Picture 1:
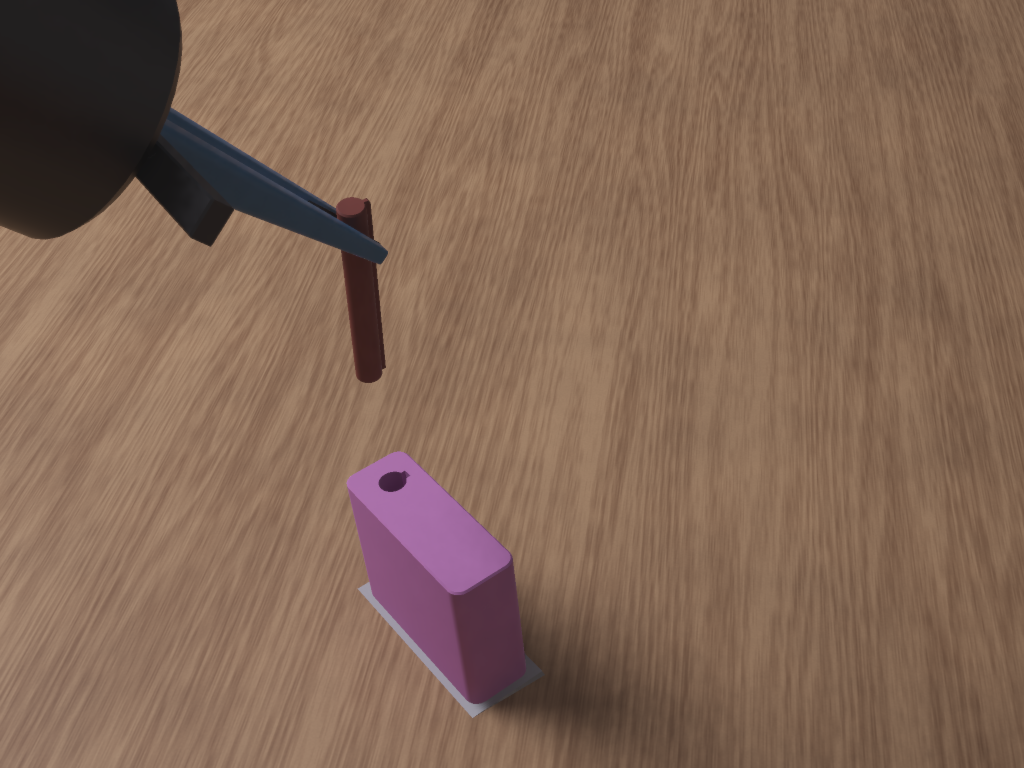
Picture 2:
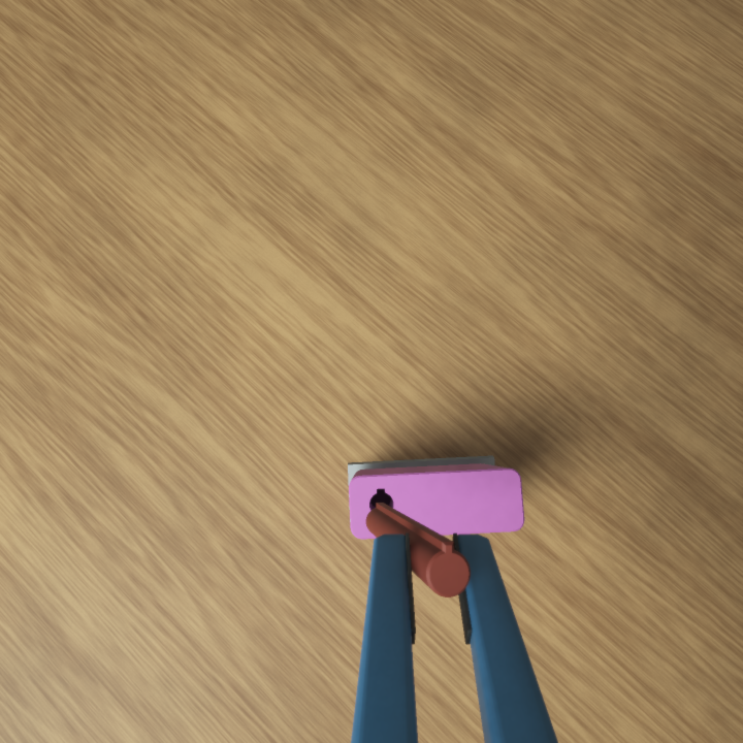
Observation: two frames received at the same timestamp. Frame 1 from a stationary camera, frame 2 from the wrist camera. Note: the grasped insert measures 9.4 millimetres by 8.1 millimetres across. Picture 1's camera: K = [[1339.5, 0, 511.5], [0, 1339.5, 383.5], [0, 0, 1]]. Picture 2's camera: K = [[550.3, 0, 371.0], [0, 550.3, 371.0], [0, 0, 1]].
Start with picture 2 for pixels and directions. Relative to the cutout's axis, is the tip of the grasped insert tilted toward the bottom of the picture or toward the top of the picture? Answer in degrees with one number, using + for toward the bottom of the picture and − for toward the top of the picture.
0
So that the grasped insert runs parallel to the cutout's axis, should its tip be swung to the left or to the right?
right
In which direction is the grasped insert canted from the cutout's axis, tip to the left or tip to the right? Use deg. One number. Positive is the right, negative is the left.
-10
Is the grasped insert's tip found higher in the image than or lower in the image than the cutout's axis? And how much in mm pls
0.0 mm
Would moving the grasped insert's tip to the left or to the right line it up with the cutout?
right
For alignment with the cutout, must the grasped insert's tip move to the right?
yes
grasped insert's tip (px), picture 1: x=369, y=374
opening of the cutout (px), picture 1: x=392, y=481
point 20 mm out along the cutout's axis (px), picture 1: x=383, y=437
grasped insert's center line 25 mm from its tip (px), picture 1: x=363, y=317
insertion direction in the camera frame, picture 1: [0.08, 0.75, 0.66]
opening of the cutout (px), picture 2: x=381, y=504
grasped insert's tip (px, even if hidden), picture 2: x=379, y=520
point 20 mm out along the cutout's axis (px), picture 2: x=382, y=510
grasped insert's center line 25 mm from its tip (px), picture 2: x=397, y=534
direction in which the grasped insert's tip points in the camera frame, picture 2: [-0.17, 0.13, 0.98]
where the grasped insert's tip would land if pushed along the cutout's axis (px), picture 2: x=377, y=504
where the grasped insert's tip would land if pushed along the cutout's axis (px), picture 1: x=390, y=478
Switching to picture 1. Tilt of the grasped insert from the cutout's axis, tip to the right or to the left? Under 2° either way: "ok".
left
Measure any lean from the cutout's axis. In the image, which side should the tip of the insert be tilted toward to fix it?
Right
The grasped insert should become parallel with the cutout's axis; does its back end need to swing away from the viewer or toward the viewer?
away
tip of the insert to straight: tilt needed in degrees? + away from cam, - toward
-9°
